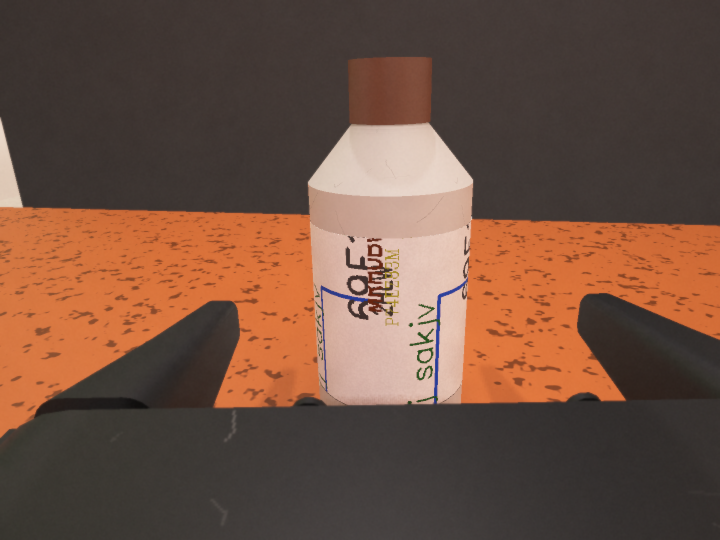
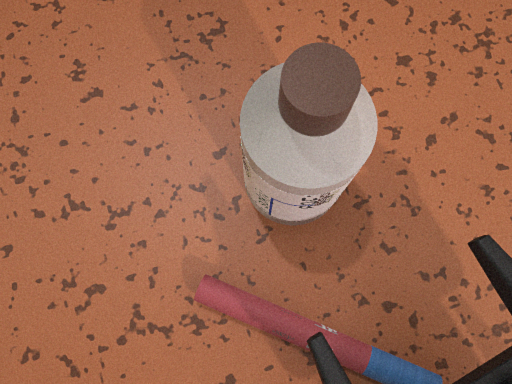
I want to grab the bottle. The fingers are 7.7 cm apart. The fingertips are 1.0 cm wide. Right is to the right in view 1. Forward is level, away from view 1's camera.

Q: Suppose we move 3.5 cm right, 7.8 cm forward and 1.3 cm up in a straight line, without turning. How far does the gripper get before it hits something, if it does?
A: About 6.0 cm
